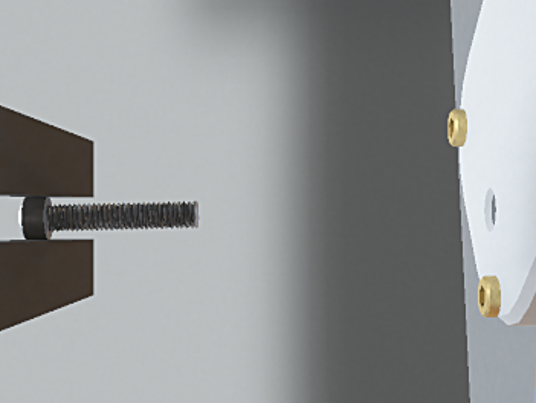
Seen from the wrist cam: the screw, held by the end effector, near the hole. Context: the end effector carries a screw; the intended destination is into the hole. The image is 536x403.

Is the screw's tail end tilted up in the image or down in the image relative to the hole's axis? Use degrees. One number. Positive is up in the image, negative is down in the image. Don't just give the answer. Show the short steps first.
Tip at (197, 214)
10 mm back along its center line: (103, 216)
If it were straight, that would be at (102, 214)
The difference has a component of 2.1 px down in the image
At about 9.46 px/mm, that's 2.1 / 9.46 = 0.2 mm
Its tail end leans asin(0.2 / 10) = 1° that way, so its tip points up in the image
=> -1

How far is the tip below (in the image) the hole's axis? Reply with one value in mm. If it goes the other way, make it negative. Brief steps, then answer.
Tip at (197, 214), hole at (490, 210)
Gap along the axis ≈ 30.7 mm
Pushed straight in, it lands at (500, 214)
Its miss has a component of 4.4 px down in the image
Scale that way ≈ 9.63 px/mm
Offset = 4.4 / 9.63 = 0.5 mm
=> +0.5

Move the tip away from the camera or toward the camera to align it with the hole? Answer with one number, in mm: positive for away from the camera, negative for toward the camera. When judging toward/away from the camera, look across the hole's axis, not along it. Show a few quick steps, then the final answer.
Tip at (197, 214), hole at (490, 210)
Gap along the axis ≈ 30.7 mm
Pushed straight in, it lands at (500, 214)
Its miss has a component of 10.4 px toward the camera
Scale that way ≈ 2.56 px/mm
Offset = 10.4 / 2.56 = 4.1 mm
=> +4.1
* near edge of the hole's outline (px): (494, 210)
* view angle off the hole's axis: 76°
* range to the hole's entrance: 11.6 cm
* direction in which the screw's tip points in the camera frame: [0.99, -0.02, -0.15]
